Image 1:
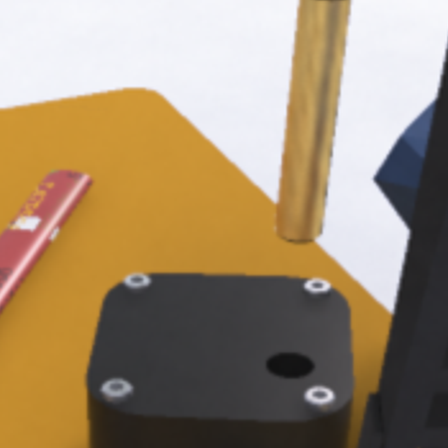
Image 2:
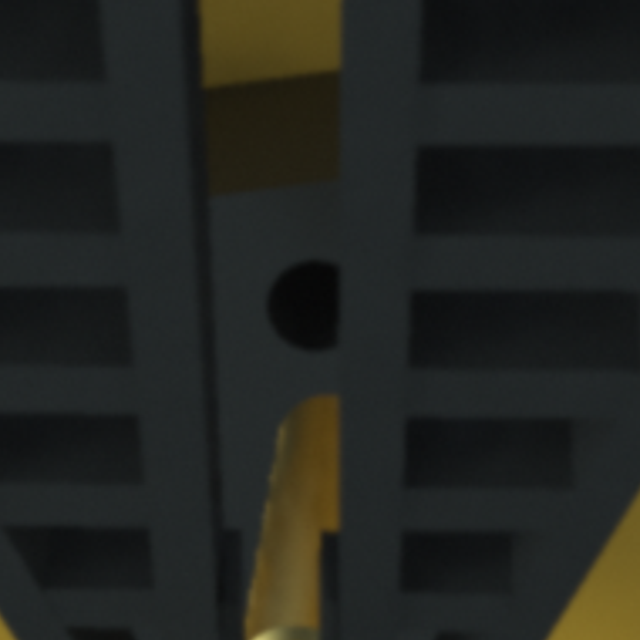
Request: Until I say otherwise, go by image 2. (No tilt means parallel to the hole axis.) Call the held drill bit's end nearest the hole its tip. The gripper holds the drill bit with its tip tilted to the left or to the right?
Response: The tip is tilted to the right.
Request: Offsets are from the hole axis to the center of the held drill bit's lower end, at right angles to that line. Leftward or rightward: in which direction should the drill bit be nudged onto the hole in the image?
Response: Leftward
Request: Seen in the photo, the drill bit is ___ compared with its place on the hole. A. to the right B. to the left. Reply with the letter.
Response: A
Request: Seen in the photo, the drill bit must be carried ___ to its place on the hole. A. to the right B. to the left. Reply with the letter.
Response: B
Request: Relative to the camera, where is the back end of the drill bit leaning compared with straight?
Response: Toward the camera
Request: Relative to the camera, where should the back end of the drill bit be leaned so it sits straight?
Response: Away from the camera
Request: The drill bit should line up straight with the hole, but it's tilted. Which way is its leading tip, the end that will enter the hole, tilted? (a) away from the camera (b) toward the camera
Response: a
